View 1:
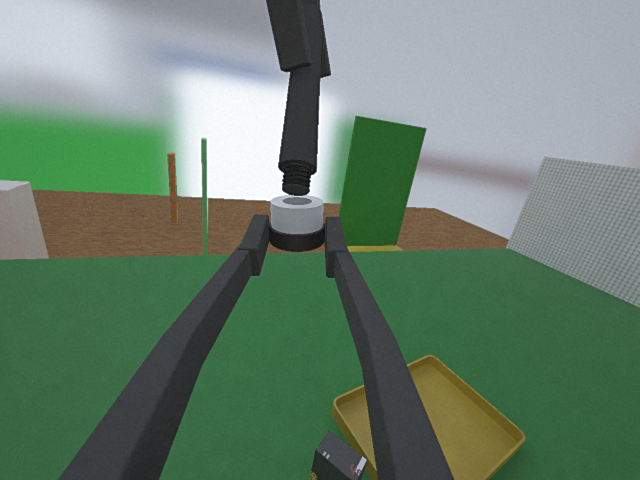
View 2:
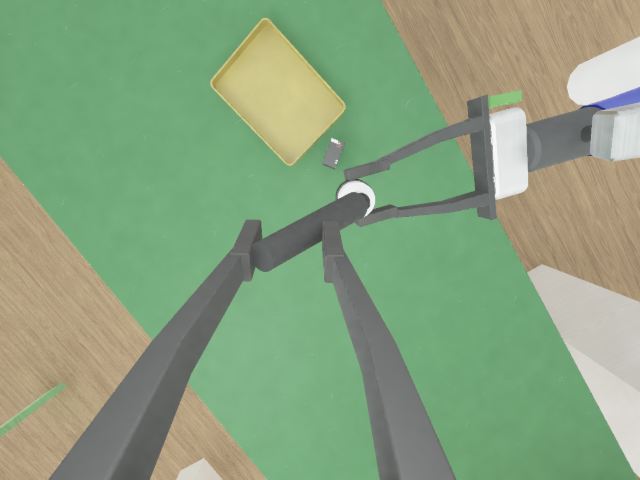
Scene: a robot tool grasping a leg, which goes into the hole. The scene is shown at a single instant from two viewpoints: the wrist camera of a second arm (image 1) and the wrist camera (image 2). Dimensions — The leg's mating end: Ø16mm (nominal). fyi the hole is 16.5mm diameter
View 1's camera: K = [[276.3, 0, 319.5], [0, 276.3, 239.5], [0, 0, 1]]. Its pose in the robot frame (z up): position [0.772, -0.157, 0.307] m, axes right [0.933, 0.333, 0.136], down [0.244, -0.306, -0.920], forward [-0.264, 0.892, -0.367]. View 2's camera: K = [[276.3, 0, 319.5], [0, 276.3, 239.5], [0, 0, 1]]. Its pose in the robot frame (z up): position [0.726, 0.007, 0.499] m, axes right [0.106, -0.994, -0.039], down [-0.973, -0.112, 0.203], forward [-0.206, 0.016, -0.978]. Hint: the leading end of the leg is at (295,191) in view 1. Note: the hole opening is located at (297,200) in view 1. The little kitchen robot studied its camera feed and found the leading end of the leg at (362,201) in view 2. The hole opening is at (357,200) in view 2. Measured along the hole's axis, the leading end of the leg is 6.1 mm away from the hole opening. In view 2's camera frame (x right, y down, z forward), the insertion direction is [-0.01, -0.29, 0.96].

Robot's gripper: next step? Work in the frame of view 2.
Swing the leg's tail end 34° right and 6° up in the image, pivoting on its leading end. Shift the leg 3 mm left. Then guide it straight in.
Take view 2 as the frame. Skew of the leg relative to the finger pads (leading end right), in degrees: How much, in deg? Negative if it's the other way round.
35
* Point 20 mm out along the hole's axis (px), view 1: (297,164)
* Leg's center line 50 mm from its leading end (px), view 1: (302,109)
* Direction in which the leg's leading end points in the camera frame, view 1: [-0.06, 0.98, -0.19]
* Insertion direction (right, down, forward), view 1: [-0.04, 0.92, 0.40]
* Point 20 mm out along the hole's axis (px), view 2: (360,205)
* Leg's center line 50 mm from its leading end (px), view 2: (329,219)
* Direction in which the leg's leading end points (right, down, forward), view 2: [0.54, -0.34, 0.77]
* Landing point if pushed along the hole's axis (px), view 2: (360,200)
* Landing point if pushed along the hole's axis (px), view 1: (295,202)
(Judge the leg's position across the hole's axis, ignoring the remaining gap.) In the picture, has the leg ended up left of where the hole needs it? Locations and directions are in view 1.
Yes
